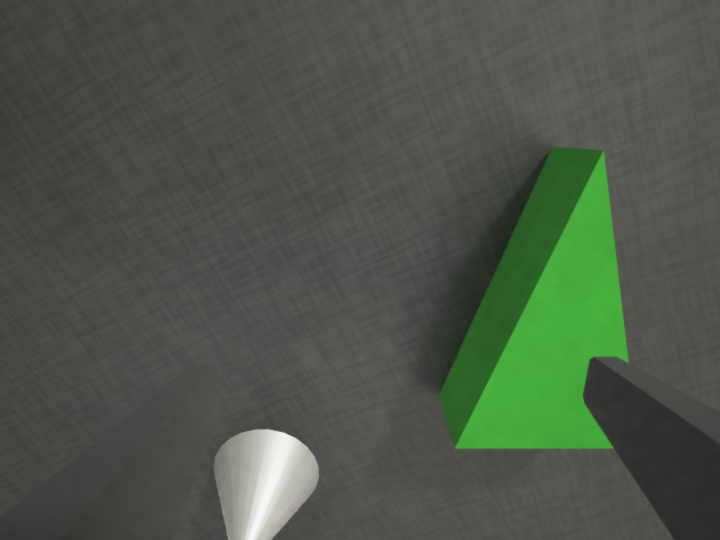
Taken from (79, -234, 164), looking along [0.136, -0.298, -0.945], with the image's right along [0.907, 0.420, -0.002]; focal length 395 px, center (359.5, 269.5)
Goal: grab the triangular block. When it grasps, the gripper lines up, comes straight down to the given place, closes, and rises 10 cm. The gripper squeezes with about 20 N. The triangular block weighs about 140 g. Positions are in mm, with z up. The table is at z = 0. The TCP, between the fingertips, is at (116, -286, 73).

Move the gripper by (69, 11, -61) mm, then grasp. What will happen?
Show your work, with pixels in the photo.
Open fingertips: (429, 337) and (659, 332)
Their height above the table: 12 mm
Way in: clear.
The fingers overlap it by 23 mm from their tips.
Width at the pads: 55 mm
Once gripped, the pads press on it about 20° from head-on.
Weight: about 140 g
Center of mass: (542, 342), 1 mm horizontally from the middle of where it's gripped
The pads can hold that.
Answer: It's held firmly, and lifts cleanly.

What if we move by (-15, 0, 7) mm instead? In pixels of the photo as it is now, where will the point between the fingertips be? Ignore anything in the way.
(351, 377)

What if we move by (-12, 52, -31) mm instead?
(433, 170)

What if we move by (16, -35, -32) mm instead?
(389, 418)

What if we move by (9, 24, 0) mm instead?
(475, 320)

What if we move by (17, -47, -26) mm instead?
(379, 453)

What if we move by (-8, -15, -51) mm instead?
(353, 326)

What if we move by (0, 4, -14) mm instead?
(404, 341)

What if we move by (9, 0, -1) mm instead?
(431, 391)
